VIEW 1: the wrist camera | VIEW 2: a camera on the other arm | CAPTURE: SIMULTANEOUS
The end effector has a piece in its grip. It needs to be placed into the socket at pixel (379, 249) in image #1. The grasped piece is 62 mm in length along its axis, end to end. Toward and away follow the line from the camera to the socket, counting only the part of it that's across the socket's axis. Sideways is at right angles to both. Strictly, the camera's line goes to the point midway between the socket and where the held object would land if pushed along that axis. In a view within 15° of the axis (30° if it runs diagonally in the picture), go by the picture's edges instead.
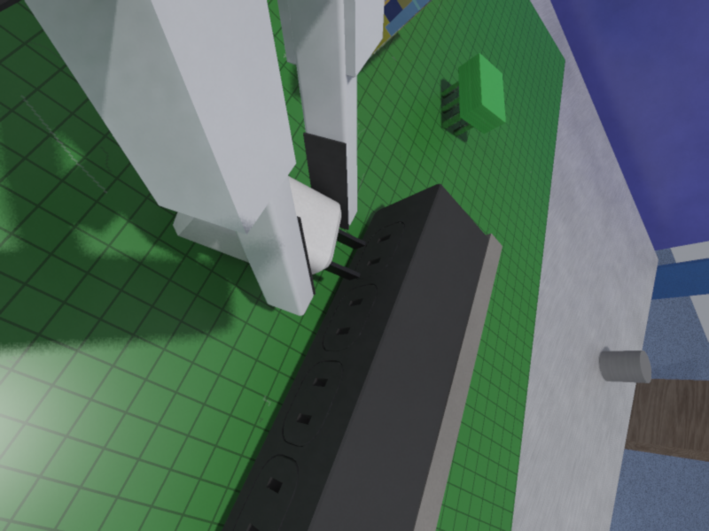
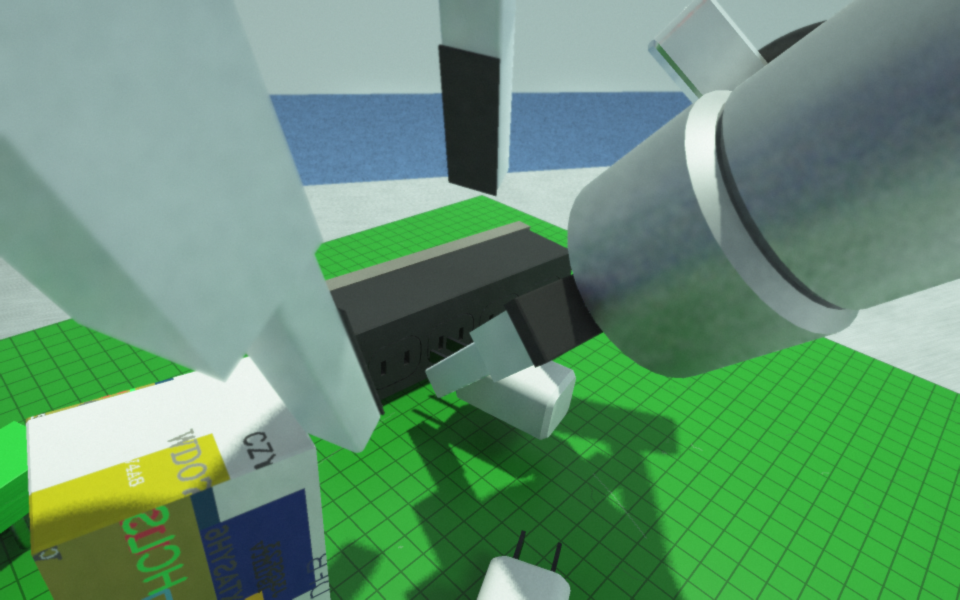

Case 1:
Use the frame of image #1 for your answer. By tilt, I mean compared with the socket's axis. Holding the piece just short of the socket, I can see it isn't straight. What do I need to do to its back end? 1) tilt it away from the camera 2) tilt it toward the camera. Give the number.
1
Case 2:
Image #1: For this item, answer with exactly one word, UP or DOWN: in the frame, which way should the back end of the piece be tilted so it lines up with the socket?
UP
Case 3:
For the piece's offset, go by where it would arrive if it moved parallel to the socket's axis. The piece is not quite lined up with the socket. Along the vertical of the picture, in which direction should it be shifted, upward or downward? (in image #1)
Upward
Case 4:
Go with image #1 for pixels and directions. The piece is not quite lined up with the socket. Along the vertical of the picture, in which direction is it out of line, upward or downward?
Downward
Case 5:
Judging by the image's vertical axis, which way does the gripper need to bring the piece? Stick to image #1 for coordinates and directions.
Up
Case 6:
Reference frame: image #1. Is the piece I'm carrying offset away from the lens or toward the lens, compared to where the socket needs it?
It's offset toward the lens.
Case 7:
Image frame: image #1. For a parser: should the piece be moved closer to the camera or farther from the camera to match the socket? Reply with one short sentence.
It should be moved farther from the camera.
